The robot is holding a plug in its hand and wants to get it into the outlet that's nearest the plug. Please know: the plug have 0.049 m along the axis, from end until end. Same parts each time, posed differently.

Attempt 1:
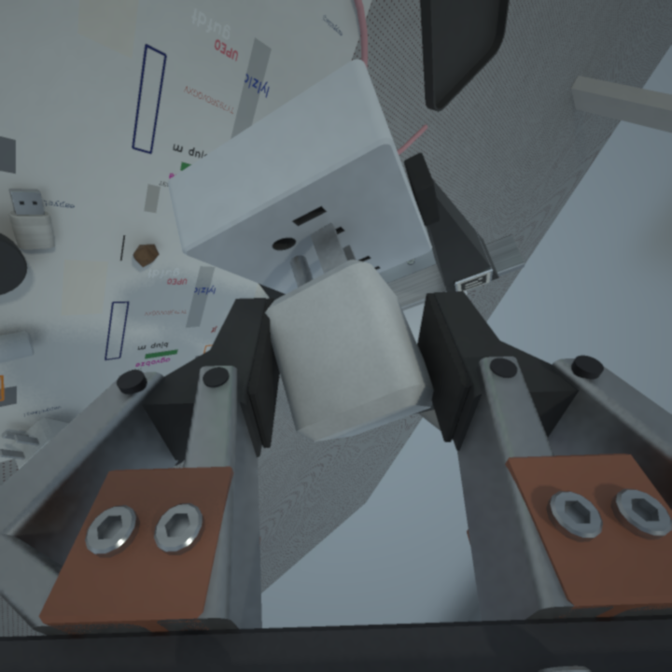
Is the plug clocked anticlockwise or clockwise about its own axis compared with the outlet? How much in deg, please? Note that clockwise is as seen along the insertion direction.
0.8° clockwise
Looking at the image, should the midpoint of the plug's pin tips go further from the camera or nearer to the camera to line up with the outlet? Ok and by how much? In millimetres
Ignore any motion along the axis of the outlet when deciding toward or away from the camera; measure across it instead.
6 mm nearer
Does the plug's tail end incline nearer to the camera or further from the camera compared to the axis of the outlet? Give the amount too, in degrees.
8.1° nearer
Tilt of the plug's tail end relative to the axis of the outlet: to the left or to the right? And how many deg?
2.6° right
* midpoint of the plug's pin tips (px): [315, 249]
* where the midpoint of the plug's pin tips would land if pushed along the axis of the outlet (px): [313, 242]

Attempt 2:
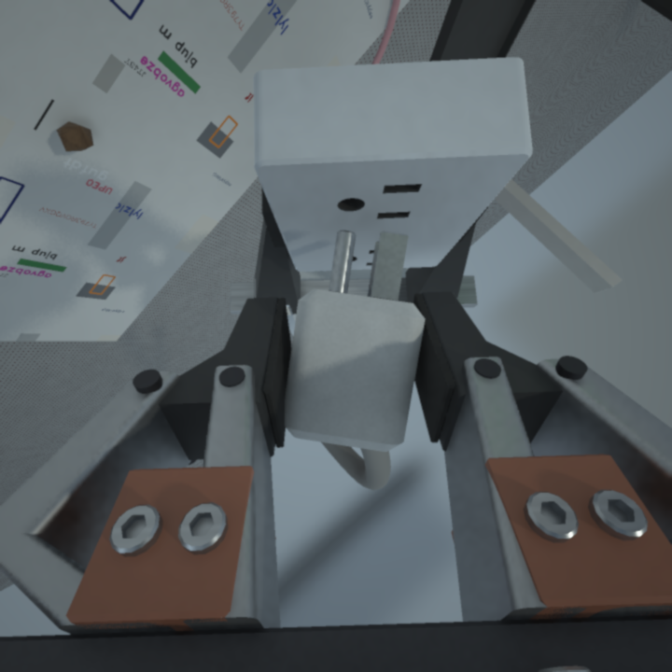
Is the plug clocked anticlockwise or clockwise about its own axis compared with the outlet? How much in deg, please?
0.2° clockwise
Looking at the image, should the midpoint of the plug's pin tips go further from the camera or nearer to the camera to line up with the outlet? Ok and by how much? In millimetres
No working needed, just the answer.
4 mm nearer
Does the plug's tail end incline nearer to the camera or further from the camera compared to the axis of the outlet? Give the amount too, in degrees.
10.5° further
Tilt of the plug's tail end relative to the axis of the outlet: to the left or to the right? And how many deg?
11.8° left
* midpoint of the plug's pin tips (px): [370, 235]
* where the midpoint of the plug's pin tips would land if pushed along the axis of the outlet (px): [369, 212]

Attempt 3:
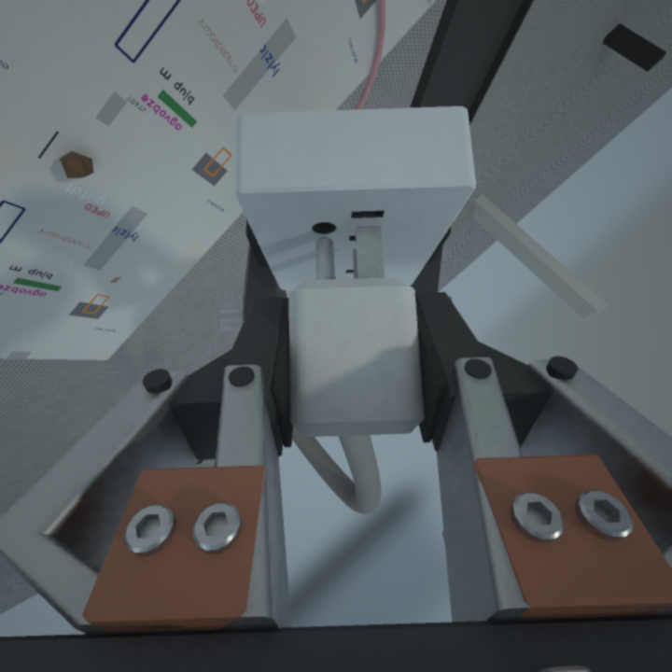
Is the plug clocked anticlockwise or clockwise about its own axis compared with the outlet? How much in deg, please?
0.0°
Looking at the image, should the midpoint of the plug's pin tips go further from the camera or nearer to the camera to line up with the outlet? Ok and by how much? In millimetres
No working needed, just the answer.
0 mm
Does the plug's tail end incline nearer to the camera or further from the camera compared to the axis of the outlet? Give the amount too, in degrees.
0.0°
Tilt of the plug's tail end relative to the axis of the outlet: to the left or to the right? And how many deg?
0.0°
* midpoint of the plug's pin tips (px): [346, 239]
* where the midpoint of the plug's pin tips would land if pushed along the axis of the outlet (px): [346, 227]

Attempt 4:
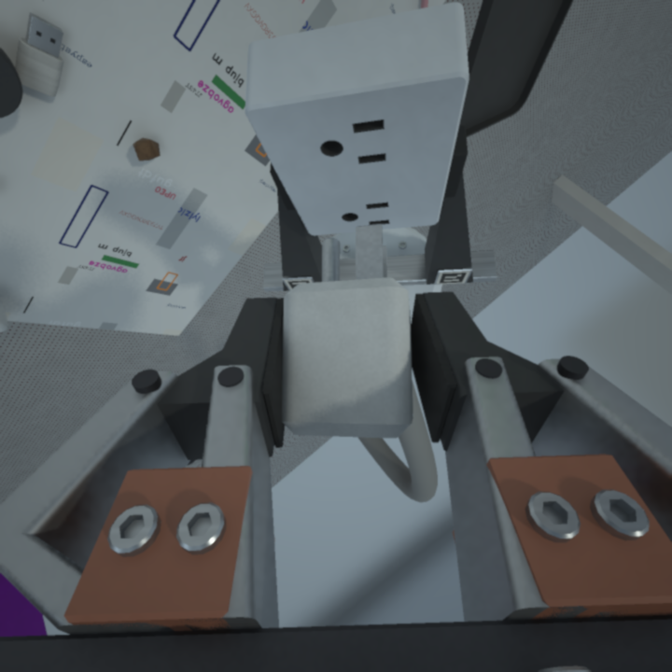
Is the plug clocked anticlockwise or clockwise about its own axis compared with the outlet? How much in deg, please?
2.9° anticlockwise
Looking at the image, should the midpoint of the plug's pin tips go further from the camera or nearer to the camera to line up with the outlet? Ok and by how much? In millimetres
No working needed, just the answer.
2 mm further
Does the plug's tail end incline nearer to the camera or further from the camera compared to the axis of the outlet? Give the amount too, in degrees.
1.5° further
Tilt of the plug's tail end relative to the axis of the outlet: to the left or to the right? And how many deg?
0.4° left
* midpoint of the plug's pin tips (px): [352, 238]
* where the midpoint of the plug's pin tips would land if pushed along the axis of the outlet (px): [351, 141]

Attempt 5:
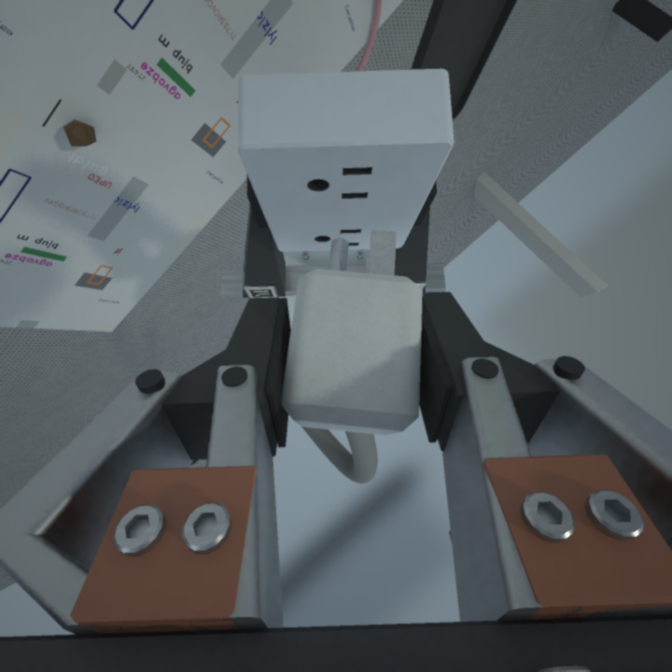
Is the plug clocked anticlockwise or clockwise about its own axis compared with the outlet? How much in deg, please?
0.0°
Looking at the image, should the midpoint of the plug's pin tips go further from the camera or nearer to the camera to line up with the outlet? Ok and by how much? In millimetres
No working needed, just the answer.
4 mm further
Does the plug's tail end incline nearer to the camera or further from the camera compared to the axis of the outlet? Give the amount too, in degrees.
10.4° nearer
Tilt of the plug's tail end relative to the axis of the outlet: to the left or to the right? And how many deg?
6.8° left
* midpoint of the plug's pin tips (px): [361, 243]
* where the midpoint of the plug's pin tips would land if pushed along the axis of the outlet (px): [358, 175]
